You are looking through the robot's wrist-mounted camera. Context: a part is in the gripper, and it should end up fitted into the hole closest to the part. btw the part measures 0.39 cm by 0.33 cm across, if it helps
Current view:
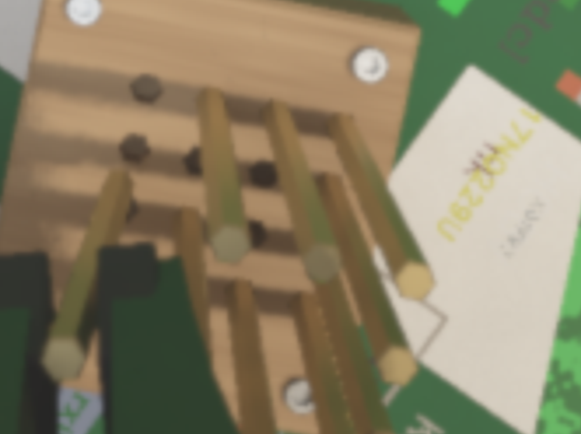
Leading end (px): [118, 183]
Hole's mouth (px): [134, 148]
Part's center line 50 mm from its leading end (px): [81, 304]
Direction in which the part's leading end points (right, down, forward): [0.05, 0.01, 1.00]
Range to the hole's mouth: 20.8 cm
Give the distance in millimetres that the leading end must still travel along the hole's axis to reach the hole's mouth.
Hard to tell when looking along the axis: probably 2 to 24 mm. A side view would settle it.
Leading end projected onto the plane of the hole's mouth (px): [121, 160]
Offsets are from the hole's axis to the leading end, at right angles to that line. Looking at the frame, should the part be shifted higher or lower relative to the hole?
Higher
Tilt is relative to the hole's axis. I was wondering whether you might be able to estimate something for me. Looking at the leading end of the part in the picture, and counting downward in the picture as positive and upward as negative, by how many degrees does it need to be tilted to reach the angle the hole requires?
-3°
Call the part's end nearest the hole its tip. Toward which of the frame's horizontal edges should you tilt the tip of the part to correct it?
Toward the top edge
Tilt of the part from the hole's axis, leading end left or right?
Right
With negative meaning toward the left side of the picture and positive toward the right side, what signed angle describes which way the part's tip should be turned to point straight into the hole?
-2°
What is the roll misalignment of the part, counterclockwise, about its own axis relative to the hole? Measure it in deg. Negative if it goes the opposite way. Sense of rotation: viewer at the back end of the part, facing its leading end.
16
